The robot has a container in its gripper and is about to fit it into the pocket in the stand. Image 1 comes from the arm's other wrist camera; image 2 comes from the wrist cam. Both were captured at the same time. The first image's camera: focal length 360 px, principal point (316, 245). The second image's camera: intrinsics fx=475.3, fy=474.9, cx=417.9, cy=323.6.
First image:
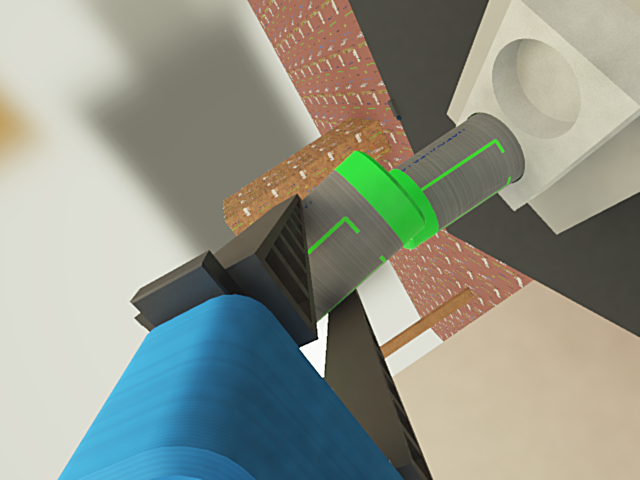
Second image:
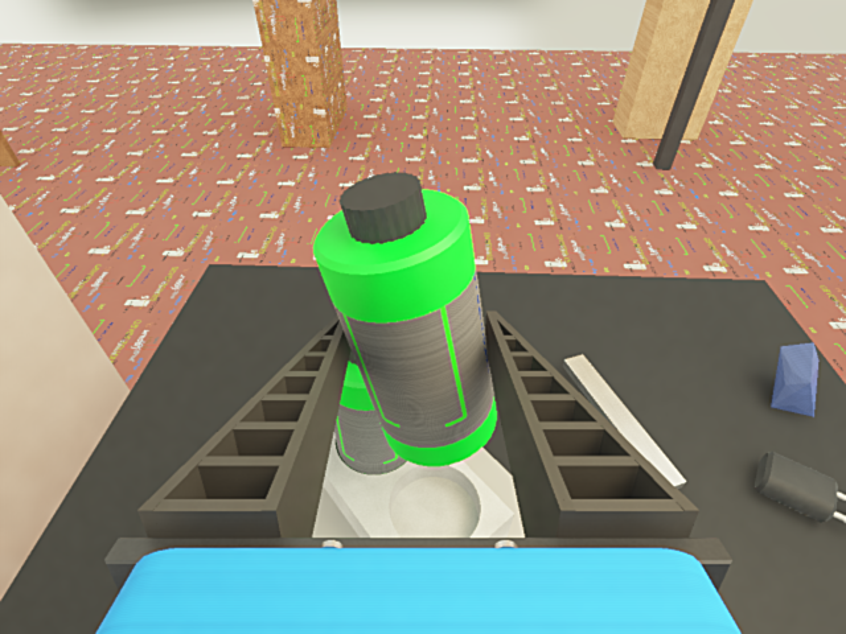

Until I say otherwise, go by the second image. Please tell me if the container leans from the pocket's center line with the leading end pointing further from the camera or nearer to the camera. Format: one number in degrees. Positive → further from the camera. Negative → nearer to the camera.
-3
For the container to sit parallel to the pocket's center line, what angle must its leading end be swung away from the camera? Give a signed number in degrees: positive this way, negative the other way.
+3
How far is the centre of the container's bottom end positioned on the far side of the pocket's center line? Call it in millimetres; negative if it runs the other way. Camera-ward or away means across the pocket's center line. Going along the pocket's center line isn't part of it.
-2.5
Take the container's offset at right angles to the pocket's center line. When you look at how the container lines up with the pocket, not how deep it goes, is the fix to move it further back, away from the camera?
Yes
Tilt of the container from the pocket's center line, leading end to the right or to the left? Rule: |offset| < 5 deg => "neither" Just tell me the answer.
right
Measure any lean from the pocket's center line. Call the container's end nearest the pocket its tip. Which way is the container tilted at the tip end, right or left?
Right
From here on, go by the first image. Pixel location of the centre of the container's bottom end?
(391, 187)
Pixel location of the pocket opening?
(531, 92)
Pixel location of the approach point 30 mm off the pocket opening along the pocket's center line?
(485, 122)
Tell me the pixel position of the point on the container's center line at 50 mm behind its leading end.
(321, 251)
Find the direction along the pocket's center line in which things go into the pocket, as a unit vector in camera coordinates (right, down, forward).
[0.83, -0.55, 0.02]
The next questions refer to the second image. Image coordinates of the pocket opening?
(434, 504)
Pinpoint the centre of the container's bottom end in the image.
(439, 419)
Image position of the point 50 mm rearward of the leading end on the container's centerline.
(420, 344)
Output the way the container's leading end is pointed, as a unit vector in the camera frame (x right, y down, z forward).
[0.19, 0.75, 0.63]
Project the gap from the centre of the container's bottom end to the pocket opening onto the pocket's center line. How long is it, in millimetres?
92.4 mm
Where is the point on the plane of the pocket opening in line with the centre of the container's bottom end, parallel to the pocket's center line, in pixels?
(435, 508)
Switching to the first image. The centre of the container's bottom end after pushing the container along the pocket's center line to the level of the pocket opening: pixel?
(535, 91)
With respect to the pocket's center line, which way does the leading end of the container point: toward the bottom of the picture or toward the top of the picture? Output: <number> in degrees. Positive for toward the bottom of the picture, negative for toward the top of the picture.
-9
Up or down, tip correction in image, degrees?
Down 9°
